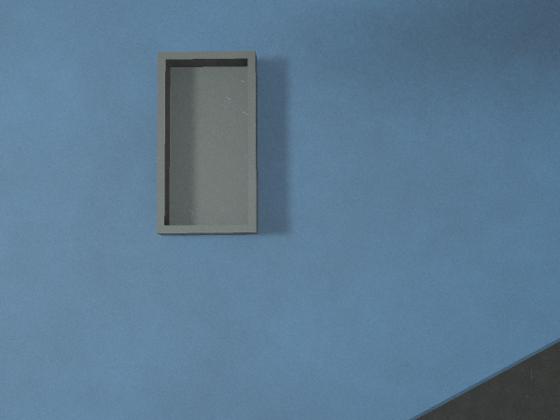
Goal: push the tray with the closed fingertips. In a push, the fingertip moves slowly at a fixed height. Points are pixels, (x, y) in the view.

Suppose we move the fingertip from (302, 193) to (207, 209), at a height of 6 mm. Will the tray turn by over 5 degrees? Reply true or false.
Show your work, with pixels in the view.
In the view, it goes mostly left.
The center of mass is at (209, 145).
The push's line passes below the center of mass.
Pushing left, below the center of mass, turns it clockwise.
Answer: true
